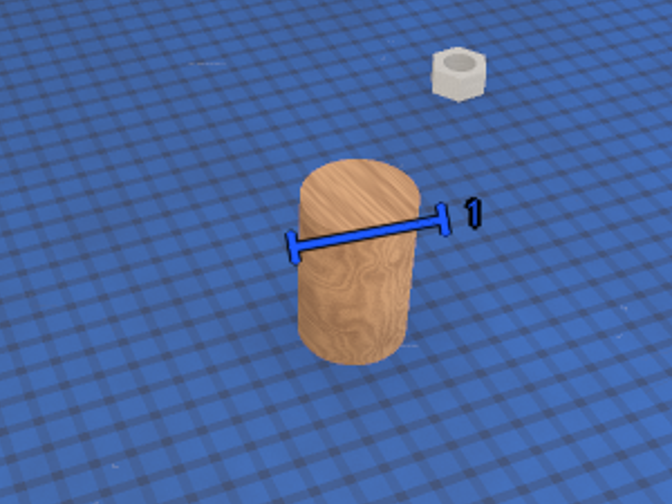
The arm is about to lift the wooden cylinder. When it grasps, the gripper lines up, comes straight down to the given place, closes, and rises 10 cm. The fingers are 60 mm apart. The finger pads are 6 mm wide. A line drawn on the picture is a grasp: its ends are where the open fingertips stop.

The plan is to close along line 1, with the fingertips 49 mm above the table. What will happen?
It's held firmly, and lifts cleanly.
